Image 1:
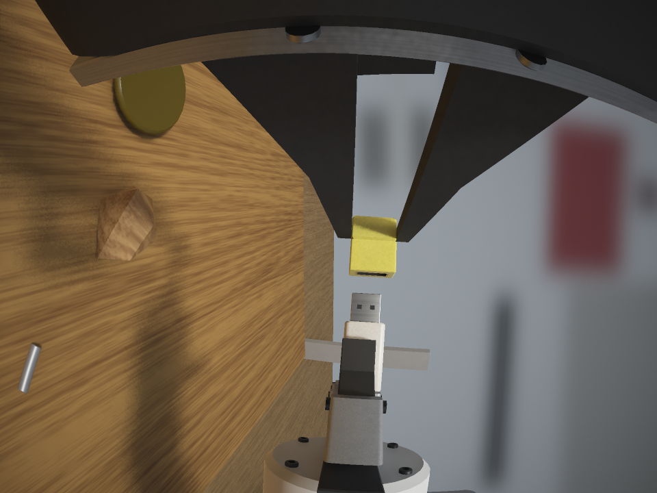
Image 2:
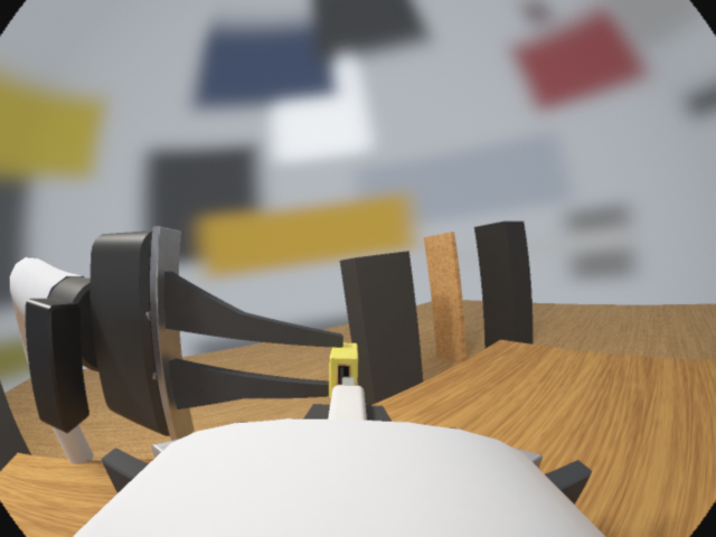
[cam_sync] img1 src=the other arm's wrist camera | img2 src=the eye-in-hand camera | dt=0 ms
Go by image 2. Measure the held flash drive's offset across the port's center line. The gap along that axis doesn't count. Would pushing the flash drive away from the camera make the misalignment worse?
Yes

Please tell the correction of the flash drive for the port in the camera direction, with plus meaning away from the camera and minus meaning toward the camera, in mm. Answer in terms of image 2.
-2 mm

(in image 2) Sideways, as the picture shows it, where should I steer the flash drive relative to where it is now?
Further left
